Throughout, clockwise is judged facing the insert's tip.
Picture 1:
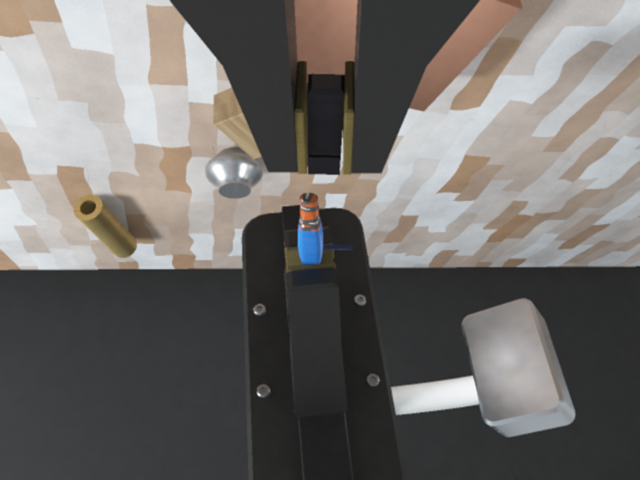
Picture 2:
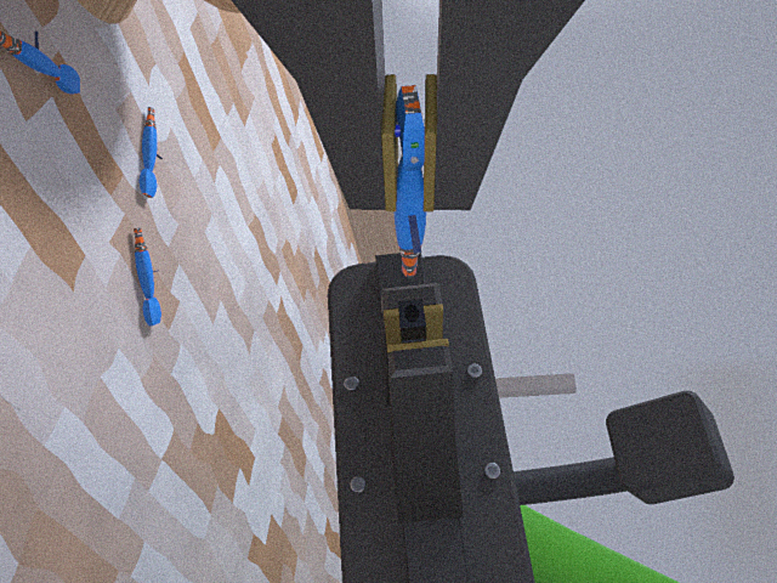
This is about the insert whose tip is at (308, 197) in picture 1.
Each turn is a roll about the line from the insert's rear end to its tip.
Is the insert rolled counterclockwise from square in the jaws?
no
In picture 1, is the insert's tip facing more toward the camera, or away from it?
toward
